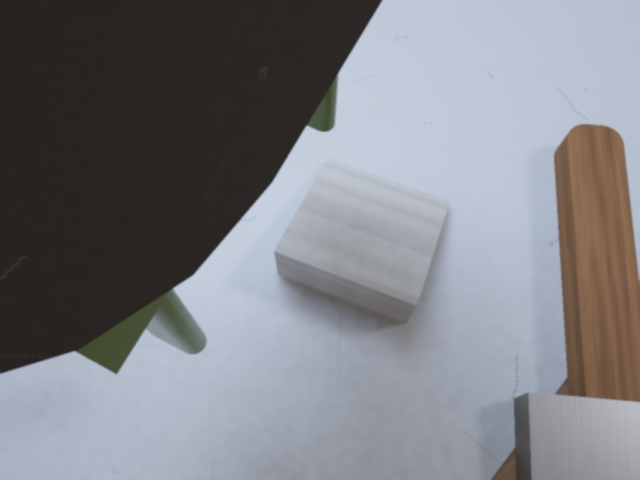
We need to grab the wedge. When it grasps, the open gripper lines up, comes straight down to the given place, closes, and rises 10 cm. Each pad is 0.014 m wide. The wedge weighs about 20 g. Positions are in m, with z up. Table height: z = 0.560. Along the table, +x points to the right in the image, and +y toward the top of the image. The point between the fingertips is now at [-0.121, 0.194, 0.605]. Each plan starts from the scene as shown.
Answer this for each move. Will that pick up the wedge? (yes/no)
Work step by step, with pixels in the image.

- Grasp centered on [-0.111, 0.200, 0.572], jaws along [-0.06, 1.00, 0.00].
Open fingertips: [289, 158] and [299, 340]
Their height above the table: 0.012 m
Way in: clear.
The fingers overlap it by 0.009 m from their tips.
They meet a corner or a slope.
That's too steep for friction to hold.
Answer: no

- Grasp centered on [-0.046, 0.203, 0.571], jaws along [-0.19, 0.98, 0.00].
Open fingertips: [484, 154] and [543, 330]
Their height above the table: 0.011 m
Way in: clear.
Between the pads: nothing. They close 0.017 m to the side of it.
Answer: no
